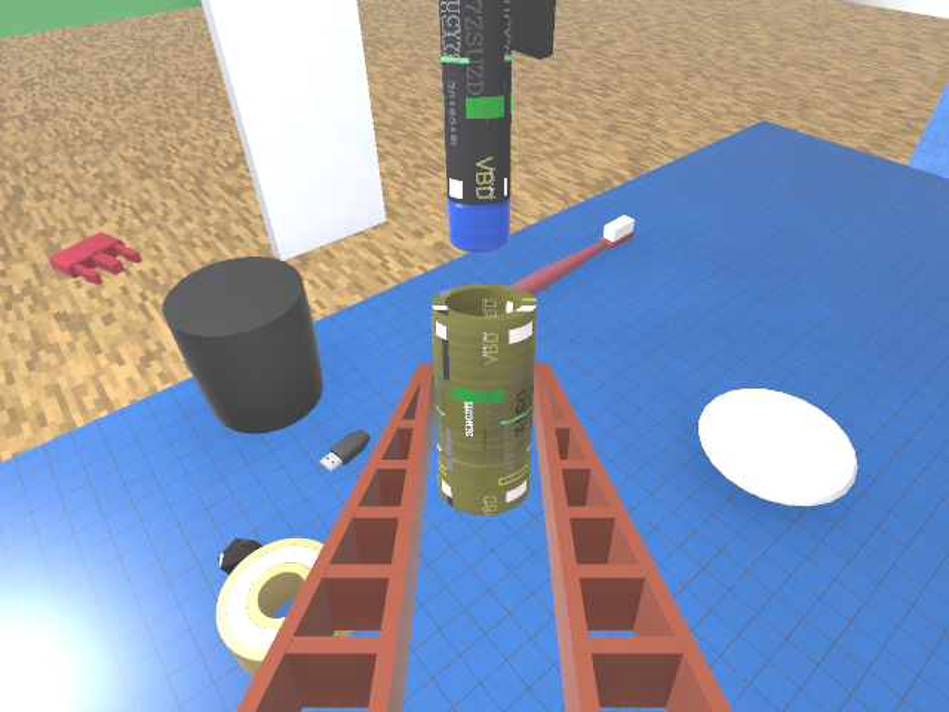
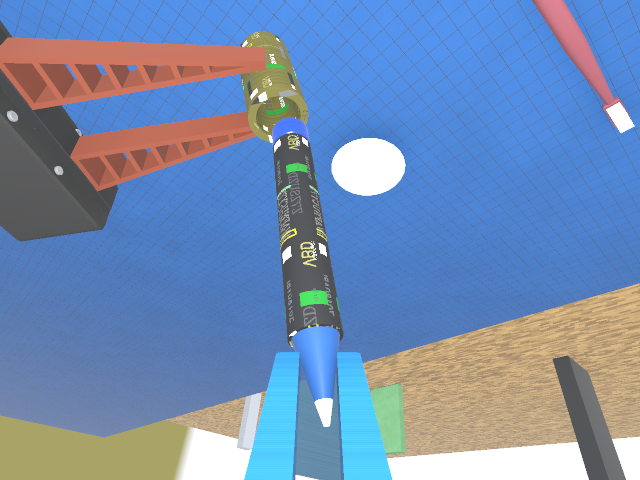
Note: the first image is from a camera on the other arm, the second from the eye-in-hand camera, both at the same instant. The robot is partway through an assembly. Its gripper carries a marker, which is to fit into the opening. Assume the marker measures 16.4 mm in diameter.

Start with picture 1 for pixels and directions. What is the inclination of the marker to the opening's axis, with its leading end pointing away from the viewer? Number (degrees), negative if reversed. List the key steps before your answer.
If it were straight, the marker would be seen about 75° from end-on
It's seen about 70° from end-on
Its tail end leans 75 - 70 = 5° toward the viewer, so its leading end points away from the viewer
=> 5
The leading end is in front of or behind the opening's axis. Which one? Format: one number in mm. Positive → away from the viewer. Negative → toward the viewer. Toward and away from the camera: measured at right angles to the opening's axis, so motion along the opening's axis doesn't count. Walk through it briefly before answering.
Picture 1: leading end at [479, 242], opening at [484, 301]
Picture 2: leading end at [289, 132], opening at [278, 117]
Let g be the gap along the axis, d the offset away from picture 1's camera, and s the offset to the right in picture 1
s ≈ -1.1 mm
In picture 1 it looks 15.7 mm out along the axis: 0.94 g + 0.35 d = 15.7
In picture 2 it looks 3.2 mm across the axis (right is positive): 1.0 d - 0.02 s = 3.2
Solving: g = 15.5 mm, d = 3.2 mm
=> 3.2
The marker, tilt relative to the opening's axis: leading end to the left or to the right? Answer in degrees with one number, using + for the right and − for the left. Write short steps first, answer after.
Leading end at [479, 242]
50 mm back along its center line: [475, 32]
If it were straight, that would be at [479, 32]
The difference has a component of 3.1 px to the left
At about 4.34 px/mm, that's 3.1 / 4.34 = 0.7 mm
Its tail end leans asin(0.7 / 50) = 1° that way, so its leading end points to the right
=> 1
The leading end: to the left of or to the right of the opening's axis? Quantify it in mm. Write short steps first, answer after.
Leading end at [479, 242], opening at [484, 301]
Gap along the axis ≈ 15.6 mm
Pushed straight in, it lands at [480, 297]
Its miss has a component of 4.1 px to the left
Scale that way ≈ 3.6 px/mm
Offset = 4.1 / 3.6 = 1.1 mm
=> 1.1 mm left
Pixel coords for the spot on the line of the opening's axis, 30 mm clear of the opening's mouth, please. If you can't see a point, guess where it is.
[484, 190]
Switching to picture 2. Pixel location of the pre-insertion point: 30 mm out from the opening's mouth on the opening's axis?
[288, 155]
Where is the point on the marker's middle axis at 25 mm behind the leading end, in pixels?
[294, 167]
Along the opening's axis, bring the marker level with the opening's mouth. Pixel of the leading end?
[284, 113]
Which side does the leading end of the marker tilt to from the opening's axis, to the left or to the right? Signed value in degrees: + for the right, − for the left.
5
